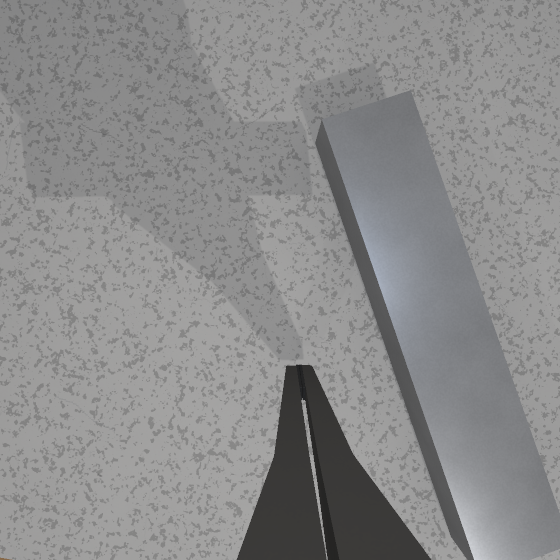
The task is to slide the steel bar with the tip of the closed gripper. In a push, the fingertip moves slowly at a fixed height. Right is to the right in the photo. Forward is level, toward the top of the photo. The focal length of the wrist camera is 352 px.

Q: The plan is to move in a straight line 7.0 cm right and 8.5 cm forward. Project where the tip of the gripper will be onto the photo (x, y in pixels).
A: (461, 169)

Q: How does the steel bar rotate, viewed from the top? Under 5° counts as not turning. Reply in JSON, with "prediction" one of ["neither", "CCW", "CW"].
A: {"prediction": "CW"}
